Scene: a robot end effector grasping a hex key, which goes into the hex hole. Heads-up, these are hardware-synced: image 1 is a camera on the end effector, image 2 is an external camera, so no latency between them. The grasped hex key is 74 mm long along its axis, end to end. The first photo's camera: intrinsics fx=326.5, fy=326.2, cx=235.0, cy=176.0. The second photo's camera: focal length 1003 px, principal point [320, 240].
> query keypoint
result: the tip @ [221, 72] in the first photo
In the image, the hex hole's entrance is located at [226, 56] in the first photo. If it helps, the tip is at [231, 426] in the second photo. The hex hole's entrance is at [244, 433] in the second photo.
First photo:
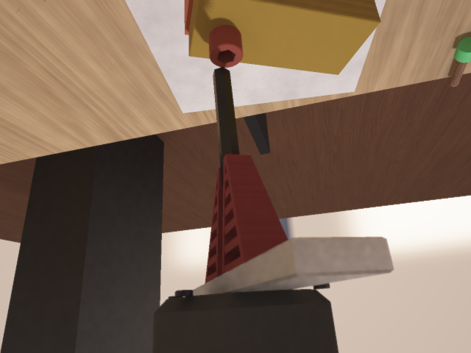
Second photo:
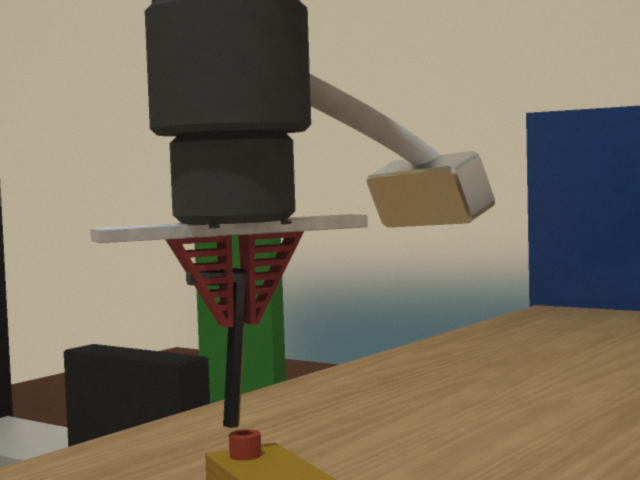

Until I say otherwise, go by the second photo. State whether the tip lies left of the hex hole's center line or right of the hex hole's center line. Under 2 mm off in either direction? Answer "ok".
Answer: left
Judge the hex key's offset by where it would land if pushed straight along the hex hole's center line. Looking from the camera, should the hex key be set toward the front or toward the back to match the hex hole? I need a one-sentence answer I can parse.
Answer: It should be set toward the back.
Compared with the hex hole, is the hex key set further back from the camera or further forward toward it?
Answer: Further forward
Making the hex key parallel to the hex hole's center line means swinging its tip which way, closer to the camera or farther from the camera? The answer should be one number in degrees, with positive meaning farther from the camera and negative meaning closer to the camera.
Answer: +1
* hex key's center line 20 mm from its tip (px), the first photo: [224, 107]
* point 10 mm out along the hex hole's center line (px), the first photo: [227, 75]
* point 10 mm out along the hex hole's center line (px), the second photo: [243, 412]
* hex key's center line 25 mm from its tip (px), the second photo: [233, 373]
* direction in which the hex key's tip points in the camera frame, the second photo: [-0.06, 1.00, 0.04]
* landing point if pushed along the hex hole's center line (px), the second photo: [231, 434]
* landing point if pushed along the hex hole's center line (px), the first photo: [220, 65]
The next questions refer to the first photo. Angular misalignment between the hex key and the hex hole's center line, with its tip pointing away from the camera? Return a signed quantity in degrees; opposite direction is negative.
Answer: +5
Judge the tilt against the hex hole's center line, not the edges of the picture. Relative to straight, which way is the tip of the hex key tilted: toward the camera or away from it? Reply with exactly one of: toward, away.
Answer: away
